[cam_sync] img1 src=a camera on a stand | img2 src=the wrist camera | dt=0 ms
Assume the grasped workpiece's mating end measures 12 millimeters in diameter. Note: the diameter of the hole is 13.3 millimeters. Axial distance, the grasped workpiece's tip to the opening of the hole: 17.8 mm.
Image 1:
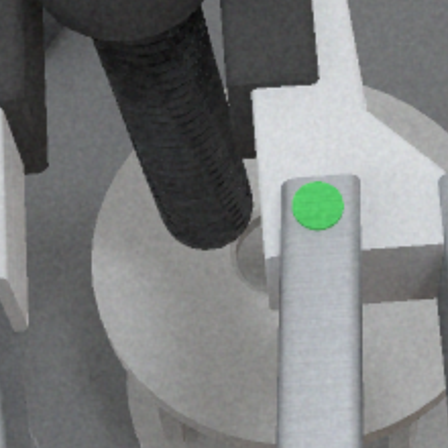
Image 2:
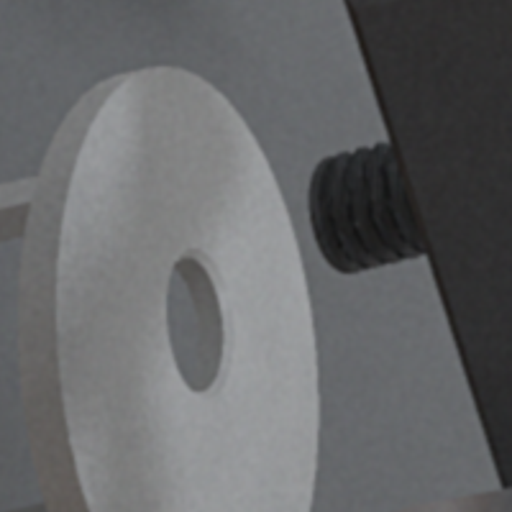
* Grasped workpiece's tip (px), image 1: (207, 209)

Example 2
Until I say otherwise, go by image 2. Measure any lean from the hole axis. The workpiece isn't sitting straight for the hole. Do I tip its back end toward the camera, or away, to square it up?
Away

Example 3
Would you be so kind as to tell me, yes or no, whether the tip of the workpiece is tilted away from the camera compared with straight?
Yes
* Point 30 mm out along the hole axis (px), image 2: (486, 259)
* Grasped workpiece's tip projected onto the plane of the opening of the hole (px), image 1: (217, 271)
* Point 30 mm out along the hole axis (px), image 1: (275, 137)
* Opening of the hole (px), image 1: (283, 249)
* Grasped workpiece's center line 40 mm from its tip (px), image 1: (157, 56)
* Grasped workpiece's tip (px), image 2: (336, 215)
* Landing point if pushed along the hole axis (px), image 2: (162, 254)

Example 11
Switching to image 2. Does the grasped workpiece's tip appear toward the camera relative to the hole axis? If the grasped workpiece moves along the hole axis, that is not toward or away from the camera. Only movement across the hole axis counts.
Yes

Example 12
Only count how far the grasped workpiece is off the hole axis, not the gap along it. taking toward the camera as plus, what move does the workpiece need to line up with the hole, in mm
-6 mm
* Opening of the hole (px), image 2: (201, 322)

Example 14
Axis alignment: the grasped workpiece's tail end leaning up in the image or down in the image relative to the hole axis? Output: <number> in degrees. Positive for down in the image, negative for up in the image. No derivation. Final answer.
-1

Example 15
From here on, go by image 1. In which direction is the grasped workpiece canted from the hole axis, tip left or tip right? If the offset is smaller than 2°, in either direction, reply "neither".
Right

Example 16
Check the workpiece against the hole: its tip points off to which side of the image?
Right
